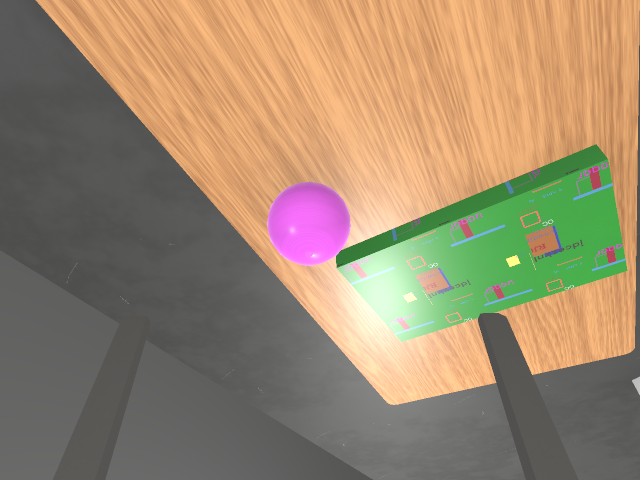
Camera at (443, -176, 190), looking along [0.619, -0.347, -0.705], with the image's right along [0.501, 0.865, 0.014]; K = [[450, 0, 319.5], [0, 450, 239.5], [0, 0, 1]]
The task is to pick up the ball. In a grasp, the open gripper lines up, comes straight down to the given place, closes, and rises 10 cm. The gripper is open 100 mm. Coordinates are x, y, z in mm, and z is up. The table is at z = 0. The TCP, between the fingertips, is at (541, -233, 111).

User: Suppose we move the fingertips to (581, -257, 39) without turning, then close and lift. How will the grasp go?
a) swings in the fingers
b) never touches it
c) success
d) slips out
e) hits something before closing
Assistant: d

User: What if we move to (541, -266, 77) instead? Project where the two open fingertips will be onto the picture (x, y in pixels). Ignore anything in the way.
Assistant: (108, 271) and (371, 269)

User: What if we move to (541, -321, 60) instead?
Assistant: (33, 285) and (256, 283)

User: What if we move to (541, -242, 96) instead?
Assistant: (140, 291) and (441, 288)

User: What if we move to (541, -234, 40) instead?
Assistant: (191, 176) and (433, 175)
